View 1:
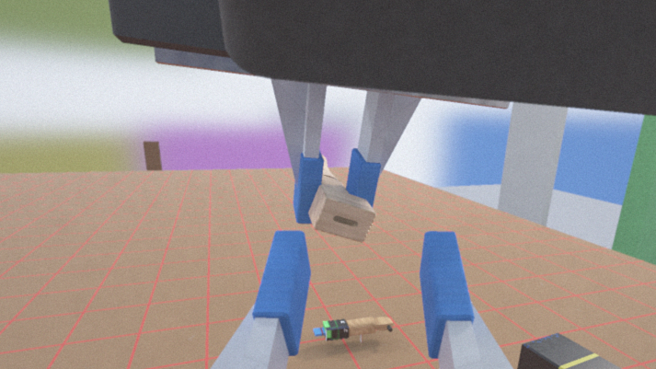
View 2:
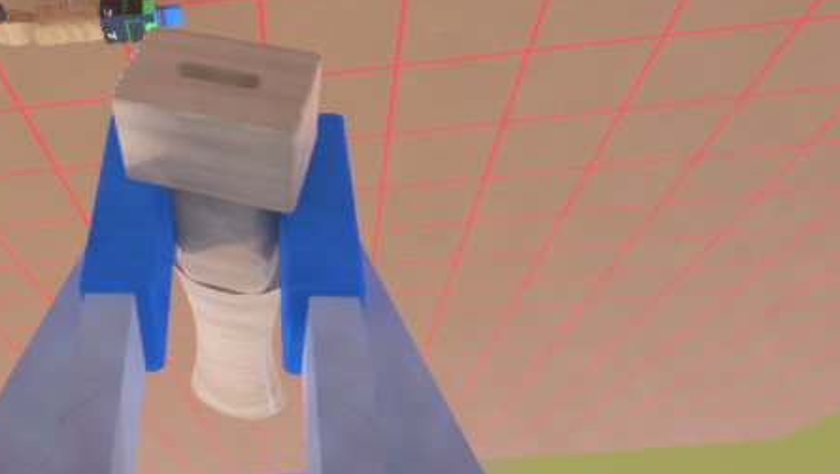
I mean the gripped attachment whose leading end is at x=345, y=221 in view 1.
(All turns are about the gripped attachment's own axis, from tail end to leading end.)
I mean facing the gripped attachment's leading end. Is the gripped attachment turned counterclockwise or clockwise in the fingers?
Clockwise
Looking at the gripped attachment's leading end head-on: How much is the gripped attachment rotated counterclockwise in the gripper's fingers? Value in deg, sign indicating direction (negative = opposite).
-16
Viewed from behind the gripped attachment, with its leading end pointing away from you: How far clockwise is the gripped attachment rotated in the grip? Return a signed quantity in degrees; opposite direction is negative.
-16
